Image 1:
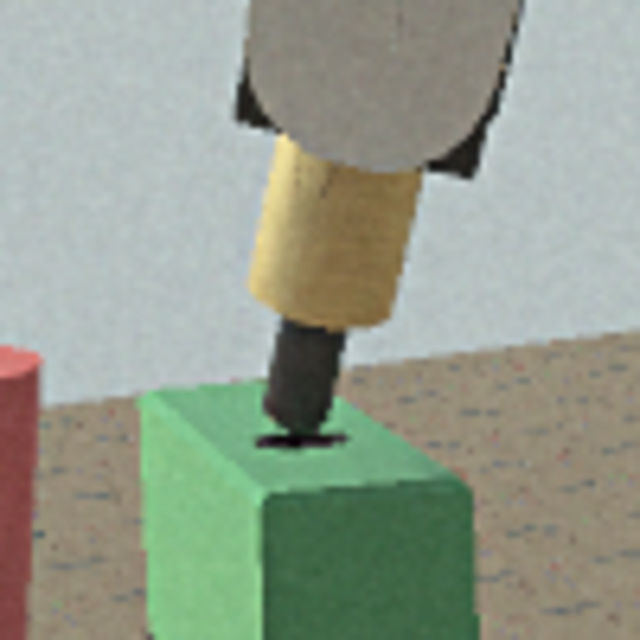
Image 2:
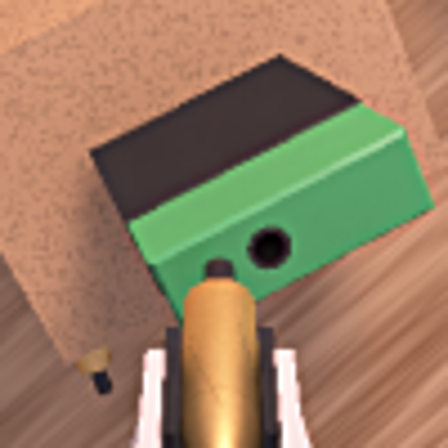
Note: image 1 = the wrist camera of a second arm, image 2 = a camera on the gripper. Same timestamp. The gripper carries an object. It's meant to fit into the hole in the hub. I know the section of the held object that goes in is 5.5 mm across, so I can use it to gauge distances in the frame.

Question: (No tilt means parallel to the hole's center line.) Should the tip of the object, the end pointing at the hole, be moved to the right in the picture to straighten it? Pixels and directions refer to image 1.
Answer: Yes
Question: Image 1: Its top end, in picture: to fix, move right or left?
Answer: left
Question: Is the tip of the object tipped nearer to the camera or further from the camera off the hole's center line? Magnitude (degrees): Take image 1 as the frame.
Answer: 16° further
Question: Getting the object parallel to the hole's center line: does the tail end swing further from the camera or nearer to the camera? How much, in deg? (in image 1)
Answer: 16° further
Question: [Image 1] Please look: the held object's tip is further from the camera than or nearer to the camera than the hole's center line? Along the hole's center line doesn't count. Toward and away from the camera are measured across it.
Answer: nearer
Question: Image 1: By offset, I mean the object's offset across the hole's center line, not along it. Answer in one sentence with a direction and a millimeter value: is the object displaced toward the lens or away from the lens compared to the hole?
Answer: It is displaced 10.2 mm toward the lens.
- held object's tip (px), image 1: (293, 420)
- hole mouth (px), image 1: (301, 440)
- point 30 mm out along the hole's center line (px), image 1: (285, 79)
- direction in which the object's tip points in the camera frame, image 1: [-0.19, 0.93, 0.33]
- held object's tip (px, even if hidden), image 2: (218, 267)
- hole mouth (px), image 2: (269, 248)
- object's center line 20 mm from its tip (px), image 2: (219, 342)
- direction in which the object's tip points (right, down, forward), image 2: [-0.01, -0.56, 0.83]
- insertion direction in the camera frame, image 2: [-0.23, -0.30, 0.92]
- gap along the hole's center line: 3.5 mm
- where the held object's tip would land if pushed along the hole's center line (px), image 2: (214, 260)
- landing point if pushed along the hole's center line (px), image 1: (295, 464)
